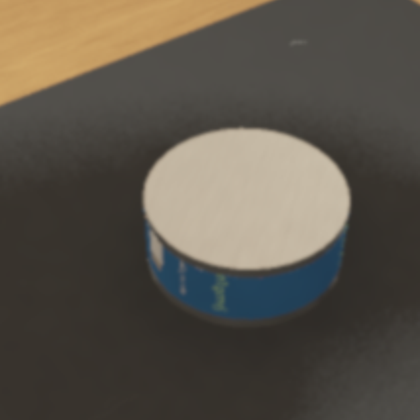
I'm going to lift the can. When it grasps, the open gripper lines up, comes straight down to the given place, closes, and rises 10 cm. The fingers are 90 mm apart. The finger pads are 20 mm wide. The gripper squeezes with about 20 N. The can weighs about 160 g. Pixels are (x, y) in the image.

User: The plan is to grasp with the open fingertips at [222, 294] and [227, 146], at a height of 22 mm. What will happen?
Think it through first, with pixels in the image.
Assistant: Way in: clear.
The fingers overlap it by 13 mm from their tips.
Width at the pads: 84 mm
Once gripped, the pads press on it head-on.
Weight: about 160 g
Center of mass: [245, 223], 9 mm horizontally from the middle of where it's gripped
The pads can hold that.
Answer: It's held firmly, and lifts cleanly.
